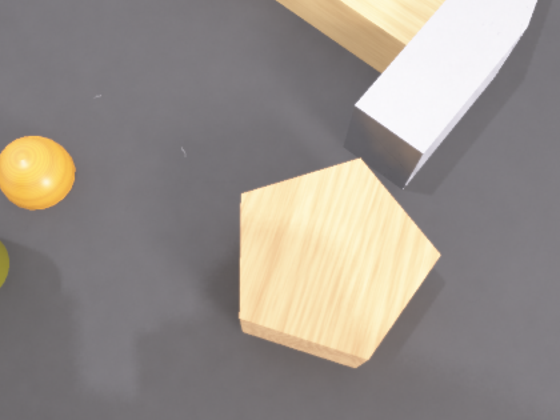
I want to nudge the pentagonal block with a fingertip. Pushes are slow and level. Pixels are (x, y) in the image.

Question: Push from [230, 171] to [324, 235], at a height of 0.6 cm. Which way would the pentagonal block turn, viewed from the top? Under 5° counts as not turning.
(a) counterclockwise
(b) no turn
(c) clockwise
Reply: c
